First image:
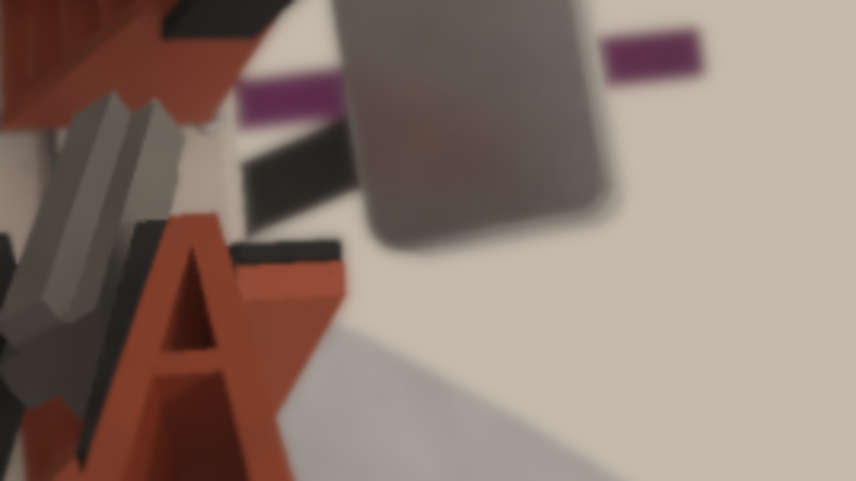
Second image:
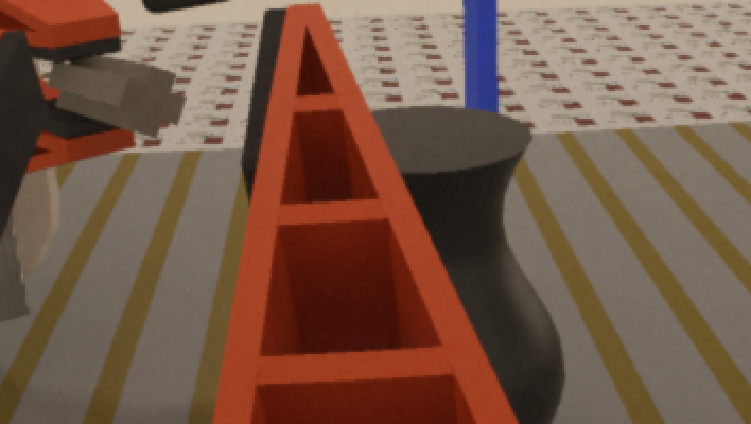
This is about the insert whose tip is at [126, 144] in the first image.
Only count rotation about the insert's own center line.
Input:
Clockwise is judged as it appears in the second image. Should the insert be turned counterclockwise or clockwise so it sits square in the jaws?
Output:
counterclockwise

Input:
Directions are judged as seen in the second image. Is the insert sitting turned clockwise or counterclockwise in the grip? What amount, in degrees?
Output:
clockwise, 27°

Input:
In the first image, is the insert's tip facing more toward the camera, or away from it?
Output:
away
